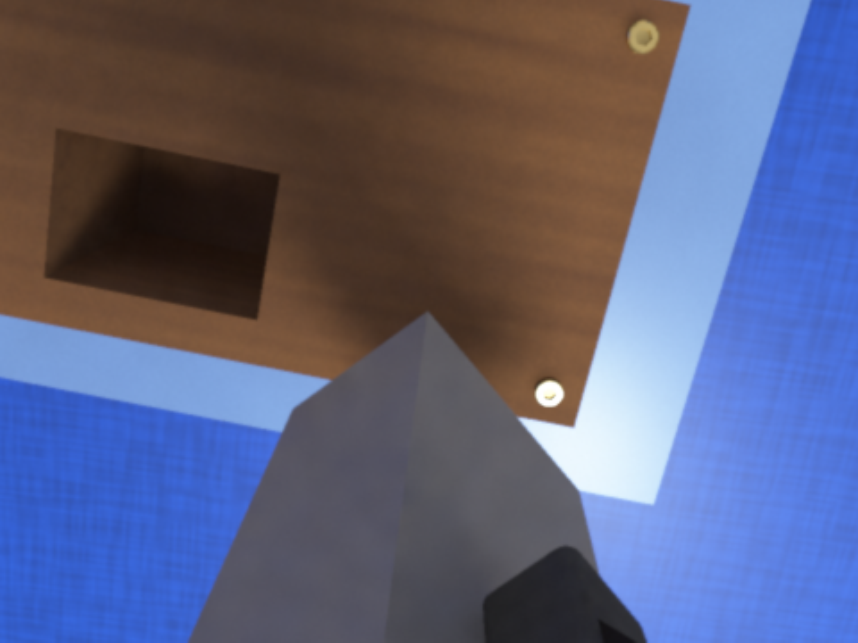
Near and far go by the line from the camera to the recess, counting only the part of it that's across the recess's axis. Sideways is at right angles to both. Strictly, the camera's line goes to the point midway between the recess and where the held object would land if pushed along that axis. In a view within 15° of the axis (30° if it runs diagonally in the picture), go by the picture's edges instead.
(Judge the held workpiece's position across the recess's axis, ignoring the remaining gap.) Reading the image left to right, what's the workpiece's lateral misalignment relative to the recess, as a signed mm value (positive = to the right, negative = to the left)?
+48.6 mm

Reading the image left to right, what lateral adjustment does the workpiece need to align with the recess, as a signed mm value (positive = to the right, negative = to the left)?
-48.6 mm

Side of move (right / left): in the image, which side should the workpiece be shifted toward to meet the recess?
Left

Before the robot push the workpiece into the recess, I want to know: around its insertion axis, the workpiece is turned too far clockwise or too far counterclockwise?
Too far clockwise

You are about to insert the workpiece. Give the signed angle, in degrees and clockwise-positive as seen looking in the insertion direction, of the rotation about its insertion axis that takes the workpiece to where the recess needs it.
-40°

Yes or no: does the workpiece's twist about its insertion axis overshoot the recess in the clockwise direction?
Yes

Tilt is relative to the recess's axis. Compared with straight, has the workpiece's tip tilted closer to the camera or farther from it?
Closer to the camera.

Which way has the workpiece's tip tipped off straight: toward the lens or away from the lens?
Toward the lens, by 3°.
